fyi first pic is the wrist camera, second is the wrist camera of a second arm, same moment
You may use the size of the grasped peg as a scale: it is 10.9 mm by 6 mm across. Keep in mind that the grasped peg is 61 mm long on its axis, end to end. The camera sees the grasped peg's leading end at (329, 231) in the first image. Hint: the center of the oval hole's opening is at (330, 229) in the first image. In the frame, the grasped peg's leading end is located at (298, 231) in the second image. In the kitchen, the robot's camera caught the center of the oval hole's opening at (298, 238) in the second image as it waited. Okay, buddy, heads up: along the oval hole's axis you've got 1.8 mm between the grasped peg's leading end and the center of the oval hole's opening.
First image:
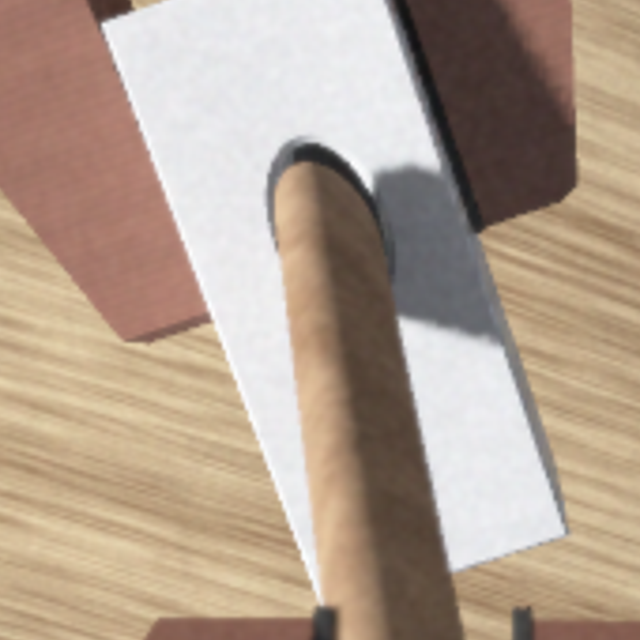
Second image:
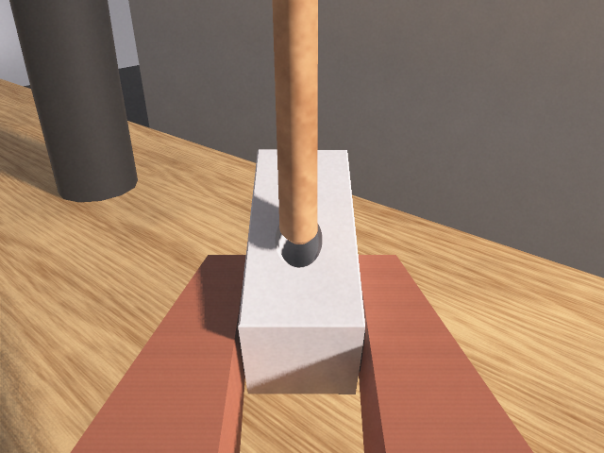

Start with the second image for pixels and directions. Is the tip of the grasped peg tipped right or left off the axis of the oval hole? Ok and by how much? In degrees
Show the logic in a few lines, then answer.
Tip at (298, 231)
30 mm back along its center line: (295, 28)
If it were straight, that would be at (297, 49)
The difference has a component of 2.0 px left
At about 7.94 px/mm, that's 2.0 / 7.94 = 0.3 mm
Its back end leans asin(0.3 / 30) = 1° that way, so its tip points right
Answer: Right, 1 degree

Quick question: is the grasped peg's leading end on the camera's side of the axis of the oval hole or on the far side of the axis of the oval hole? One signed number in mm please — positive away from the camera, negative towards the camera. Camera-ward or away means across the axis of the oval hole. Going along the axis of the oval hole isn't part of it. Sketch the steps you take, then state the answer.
Tip at (298, 231), oval hole at (298, 238)
Gap along the axis ≈ 1.8 mm
Pushed straight in, it lands at (298, 239)
Its miss has a component of 0.7 px towards the camera
Scale that way ≈ 4.43 px/mm
Offset = 0.7 / 4.43 = 0.2 mm
Answer: -0.2

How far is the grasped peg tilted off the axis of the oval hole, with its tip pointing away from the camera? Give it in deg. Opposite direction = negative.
-20

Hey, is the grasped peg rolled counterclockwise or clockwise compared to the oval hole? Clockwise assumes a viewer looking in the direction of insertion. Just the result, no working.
Counterclockwise
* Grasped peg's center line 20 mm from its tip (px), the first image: (356, 397)
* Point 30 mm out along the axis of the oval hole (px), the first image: (300, 320)
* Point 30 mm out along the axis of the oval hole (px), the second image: (297, 62)
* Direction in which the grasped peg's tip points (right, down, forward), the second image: [0.01, 0.91, 0.41]
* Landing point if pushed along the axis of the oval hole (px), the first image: (330, 227)
